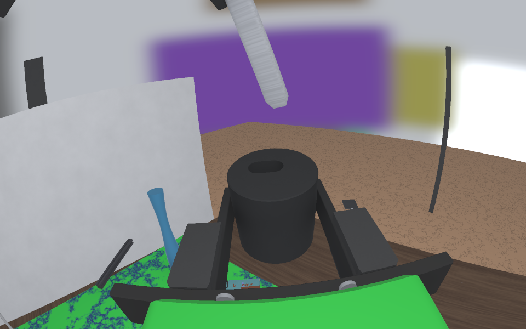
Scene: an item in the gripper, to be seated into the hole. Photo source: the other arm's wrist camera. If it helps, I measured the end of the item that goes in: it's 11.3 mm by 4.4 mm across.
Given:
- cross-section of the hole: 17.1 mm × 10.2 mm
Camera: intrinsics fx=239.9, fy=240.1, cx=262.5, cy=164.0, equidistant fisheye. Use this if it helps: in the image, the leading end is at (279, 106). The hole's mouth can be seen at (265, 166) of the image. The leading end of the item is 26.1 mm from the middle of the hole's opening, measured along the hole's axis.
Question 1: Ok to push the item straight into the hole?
No. Swing the item's tail end 15° right, pivoting on its leading end. Roll it 19° counterclockwise, as seen from its tail end. Move the item 9 mm left and 10 mm closer to the camera. Then push it straight in.
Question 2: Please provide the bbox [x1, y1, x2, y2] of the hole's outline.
[248, 160, 283, 173]
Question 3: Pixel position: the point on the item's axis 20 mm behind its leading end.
(265, 66)
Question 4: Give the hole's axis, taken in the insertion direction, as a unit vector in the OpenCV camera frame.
[0.08, 0.84, 0.54]
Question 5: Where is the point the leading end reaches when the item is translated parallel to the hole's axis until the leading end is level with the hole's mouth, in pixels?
(282, 154)
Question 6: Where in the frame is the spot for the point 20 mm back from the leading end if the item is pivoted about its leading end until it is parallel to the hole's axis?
(277, 64)
